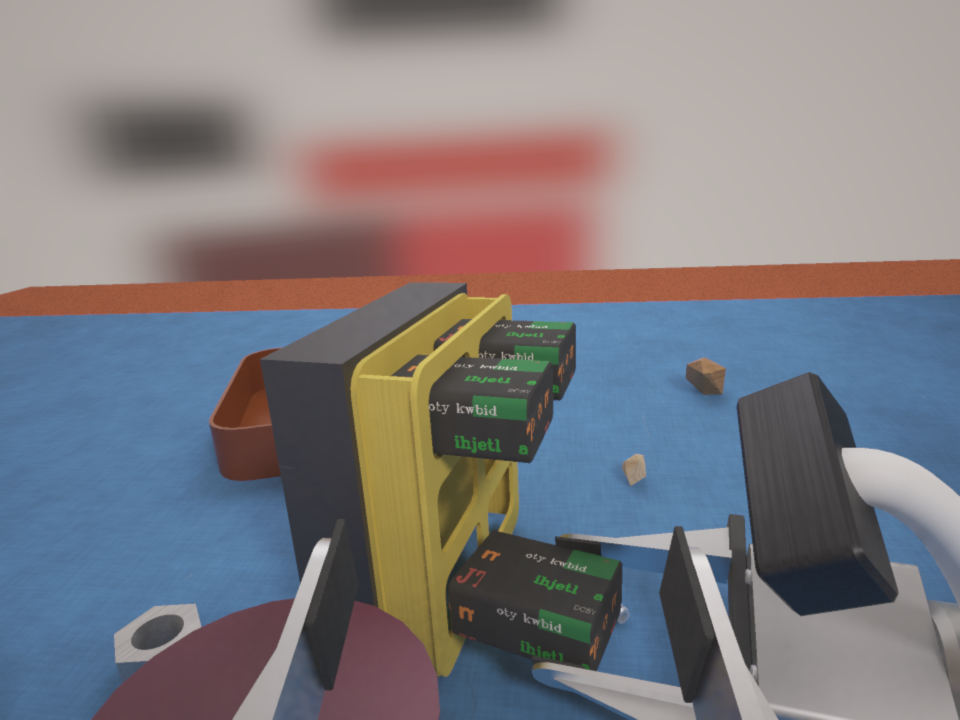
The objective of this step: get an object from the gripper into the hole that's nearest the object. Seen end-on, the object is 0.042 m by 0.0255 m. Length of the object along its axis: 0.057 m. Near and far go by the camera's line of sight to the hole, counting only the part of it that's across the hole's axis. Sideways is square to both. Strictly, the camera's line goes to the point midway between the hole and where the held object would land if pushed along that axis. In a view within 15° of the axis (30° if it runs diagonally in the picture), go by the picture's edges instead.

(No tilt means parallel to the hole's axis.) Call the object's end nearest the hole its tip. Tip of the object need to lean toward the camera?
Yes
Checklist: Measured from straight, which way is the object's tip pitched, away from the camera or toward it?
The tip is pitched 7.2° away from the camera.
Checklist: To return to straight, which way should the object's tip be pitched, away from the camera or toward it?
The tip should be pitched 7.2° toward the camera.
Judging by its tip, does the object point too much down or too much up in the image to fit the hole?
up
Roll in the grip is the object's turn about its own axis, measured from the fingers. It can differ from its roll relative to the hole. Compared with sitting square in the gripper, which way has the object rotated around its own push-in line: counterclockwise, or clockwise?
It has rotated clockwise, by 25.5 degrees.
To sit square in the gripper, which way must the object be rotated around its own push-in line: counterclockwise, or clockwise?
It must be rotated counterclockwise, by 25.5 degrees.
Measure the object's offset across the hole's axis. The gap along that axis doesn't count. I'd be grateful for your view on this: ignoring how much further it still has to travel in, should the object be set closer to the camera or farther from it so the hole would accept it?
farther
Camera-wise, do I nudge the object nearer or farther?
farther
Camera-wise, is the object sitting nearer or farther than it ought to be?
nearer
